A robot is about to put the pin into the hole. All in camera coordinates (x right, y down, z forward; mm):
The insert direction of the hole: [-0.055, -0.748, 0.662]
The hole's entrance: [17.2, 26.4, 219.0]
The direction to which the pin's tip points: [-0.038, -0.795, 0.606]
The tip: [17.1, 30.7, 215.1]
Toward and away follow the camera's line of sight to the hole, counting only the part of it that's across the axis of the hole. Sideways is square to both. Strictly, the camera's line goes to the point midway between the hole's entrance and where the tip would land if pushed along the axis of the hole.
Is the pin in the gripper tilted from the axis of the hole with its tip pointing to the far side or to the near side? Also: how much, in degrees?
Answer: Near side, 4°
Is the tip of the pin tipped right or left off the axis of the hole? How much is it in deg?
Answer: Right, 2°
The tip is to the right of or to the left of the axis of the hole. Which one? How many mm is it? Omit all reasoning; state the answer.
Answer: Left, 0.4 mm
